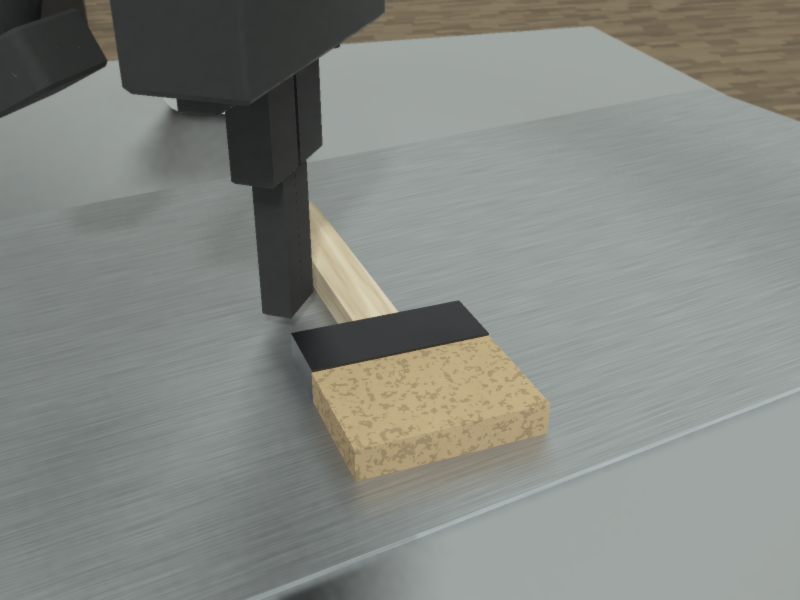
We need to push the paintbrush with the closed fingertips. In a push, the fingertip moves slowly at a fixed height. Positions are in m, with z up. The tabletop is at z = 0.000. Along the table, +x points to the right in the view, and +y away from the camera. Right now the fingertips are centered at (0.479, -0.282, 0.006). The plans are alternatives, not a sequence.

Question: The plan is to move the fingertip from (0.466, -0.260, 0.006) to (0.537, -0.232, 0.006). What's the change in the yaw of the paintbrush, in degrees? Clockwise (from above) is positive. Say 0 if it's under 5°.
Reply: 34

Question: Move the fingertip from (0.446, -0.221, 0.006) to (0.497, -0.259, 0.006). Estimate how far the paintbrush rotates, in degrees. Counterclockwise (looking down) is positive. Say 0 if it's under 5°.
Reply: -12

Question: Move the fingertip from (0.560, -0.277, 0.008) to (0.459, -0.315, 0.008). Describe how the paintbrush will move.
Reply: It slides, and turns counterclockwise by about 40° (seen from above).

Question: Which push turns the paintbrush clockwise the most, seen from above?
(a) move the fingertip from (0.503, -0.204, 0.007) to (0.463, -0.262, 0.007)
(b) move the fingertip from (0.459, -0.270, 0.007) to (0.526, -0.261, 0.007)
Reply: (b)

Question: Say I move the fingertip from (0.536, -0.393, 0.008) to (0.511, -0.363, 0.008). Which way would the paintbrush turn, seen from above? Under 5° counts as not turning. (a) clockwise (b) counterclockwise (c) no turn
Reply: a

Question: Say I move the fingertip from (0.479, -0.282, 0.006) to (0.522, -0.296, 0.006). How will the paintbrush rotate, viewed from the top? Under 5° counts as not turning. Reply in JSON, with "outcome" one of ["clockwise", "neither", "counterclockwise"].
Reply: {"outcome": "clockwise"}
